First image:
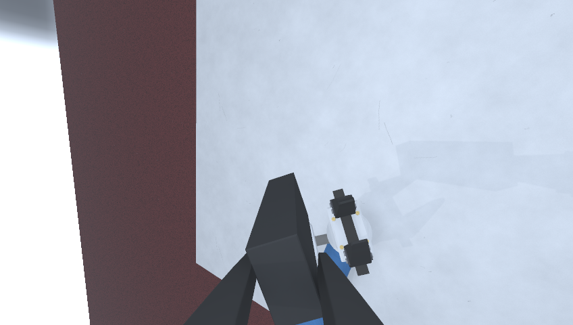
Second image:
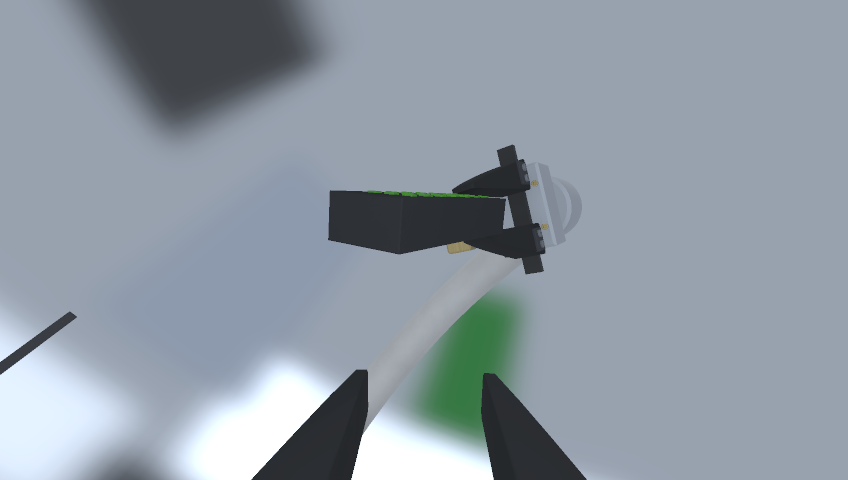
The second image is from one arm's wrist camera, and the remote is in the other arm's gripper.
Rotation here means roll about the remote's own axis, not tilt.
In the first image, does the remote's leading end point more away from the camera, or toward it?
away
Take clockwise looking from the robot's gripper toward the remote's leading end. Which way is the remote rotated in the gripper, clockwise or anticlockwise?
anticlockwise
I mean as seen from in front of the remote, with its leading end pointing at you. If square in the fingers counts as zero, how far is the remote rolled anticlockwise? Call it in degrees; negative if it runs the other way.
-20
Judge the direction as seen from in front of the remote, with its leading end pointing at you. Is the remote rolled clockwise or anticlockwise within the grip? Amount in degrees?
20° clockwise
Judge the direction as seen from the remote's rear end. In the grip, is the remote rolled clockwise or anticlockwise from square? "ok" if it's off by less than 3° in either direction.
anticlockwise
